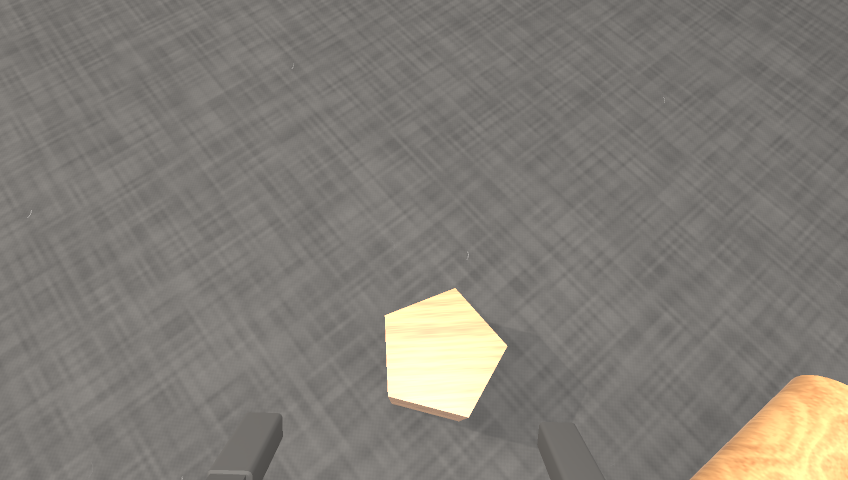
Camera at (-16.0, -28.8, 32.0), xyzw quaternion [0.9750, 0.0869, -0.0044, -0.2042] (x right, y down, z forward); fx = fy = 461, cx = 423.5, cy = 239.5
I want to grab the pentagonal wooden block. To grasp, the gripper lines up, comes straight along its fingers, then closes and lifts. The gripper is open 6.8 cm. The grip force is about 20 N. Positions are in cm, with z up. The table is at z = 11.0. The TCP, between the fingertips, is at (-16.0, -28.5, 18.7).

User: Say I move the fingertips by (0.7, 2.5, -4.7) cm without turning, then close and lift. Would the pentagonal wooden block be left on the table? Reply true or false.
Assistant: false

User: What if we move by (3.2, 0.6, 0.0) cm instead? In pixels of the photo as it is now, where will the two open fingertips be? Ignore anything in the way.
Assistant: (406, 422) and (657, 431)

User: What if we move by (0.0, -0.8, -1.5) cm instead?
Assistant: (288, 455) and (522, 462)

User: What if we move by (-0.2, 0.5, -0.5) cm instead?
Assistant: (287, 404) and (529, 412)
